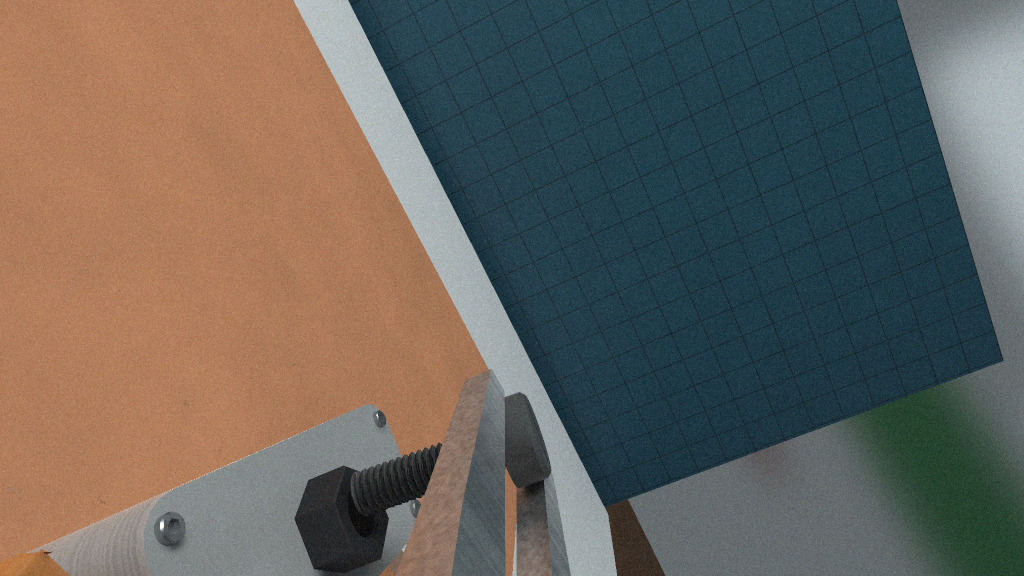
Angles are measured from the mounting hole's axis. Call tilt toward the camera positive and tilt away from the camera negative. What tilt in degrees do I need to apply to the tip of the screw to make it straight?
-8°
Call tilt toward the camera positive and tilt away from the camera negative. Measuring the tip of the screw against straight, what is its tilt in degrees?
+8°
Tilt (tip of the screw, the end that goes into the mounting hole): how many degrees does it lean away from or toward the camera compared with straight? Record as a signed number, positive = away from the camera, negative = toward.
-8°
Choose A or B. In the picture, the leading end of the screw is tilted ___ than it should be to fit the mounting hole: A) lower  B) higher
B
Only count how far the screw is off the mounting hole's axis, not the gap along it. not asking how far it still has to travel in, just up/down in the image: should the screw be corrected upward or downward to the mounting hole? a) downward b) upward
a
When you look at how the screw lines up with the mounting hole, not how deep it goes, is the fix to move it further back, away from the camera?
Yes
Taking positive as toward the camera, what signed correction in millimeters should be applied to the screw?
-2.8 mm
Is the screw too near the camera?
Yes
